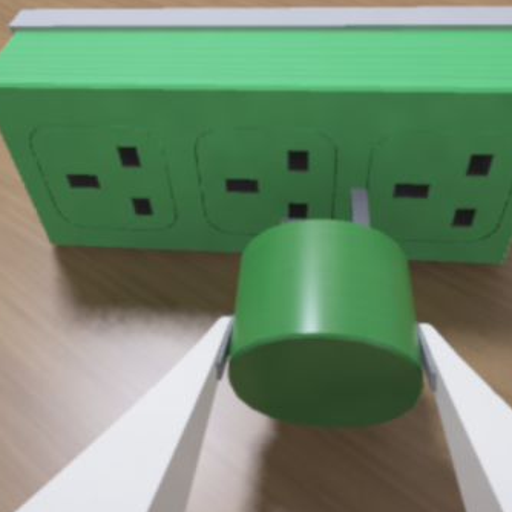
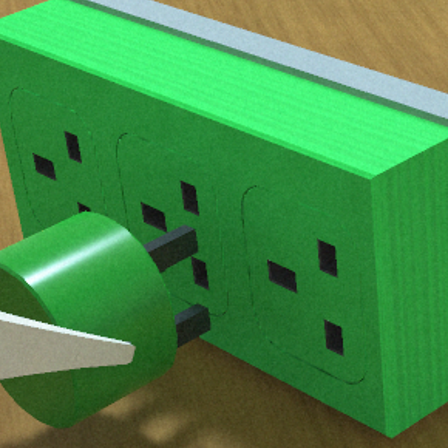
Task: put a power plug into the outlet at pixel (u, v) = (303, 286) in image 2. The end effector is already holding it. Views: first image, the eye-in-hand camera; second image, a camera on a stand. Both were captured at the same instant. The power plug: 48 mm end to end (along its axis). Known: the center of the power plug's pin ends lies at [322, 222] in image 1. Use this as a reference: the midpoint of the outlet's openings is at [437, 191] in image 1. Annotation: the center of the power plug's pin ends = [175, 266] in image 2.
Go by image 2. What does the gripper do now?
Turn the power plug 2° clockwise, as seen from its tail end. Move the power plug 19.0 mm toward the bottom of the picture and 27.4 mm nearer to the camera. Then guide it straight in.

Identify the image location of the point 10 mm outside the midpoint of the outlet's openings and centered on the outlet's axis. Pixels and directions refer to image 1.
[443, 217]

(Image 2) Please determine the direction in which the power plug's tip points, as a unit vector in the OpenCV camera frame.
[0.73, -0.44, 0.53]

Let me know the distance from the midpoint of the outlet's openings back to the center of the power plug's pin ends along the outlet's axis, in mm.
12.8

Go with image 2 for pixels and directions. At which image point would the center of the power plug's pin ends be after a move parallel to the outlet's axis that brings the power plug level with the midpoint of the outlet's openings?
[213, 246]

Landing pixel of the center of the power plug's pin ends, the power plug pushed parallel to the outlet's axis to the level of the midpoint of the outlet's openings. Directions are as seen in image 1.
[322, 189]

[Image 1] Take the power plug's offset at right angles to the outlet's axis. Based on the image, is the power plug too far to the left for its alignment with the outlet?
Yes

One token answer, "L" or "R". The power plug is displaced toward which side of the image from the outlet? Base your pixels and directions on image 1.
L
